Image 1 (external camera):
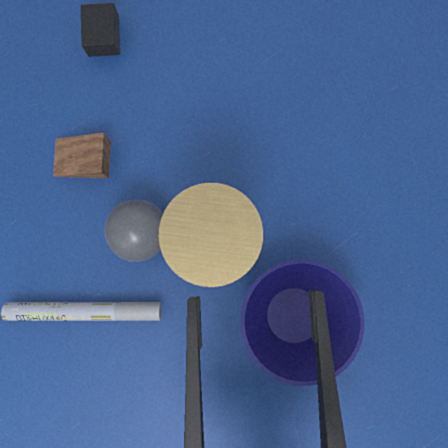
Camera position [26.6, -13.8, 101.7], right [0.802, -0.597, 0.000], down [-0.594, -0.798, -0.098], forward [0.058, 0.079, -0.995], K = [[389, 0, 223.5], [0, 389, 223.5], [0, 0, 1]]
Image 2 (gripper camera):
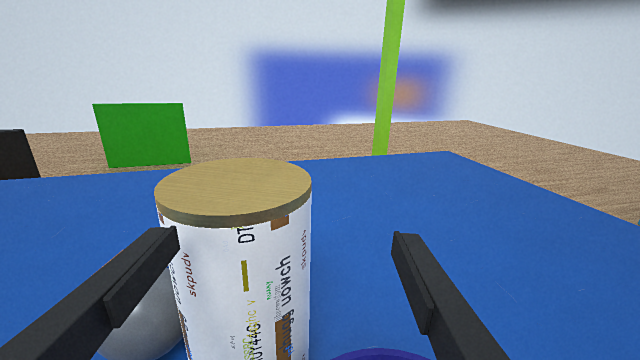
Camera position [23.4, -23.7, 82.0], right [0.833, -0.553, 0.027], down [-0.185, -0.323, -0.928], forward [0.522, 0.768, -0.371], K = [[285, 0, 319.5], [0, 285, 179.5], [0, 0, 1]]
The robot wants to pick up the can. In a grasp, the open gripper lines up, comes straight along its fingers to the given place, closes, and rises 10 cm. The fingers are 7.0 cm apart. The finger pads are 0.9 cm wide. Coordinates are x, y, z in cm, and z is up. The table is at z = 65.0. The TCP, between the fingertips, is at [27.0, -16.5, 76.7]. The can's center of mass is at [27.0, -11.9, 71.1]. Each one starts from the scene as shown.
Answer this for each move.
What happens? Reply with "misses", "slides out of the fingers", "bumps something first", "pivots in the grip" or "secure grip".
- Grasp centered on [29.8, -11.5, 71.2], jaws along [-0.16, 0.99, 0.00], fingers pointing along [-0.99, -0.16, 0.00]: slides out of the fingers
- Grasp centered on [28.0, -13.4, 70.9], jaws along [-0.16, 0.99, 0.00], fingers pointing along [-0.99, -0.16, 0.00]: bumps something first
